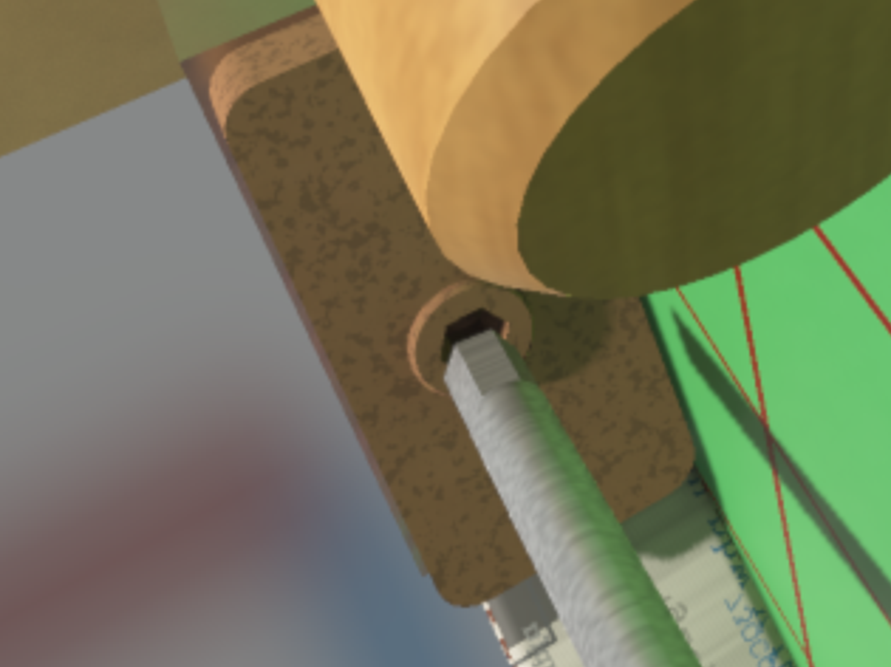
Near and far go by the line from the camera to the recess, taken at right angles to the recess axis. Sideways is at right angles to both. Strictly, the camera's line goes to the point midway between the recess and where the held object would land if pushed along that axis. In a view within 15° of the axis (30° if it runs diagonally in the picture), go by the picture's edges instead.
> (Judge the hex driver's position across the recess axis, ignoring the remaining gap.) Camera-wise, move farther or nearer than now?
Farther
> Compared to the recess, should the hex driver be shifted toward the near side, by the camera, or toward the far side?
Toward the far side, 4.3 mm.
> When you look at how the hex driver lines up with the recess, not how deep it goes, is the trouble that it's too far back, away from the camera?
No
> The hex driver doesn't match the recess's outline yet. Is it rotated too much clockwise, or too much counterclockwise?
It's rotated too much clockwise.
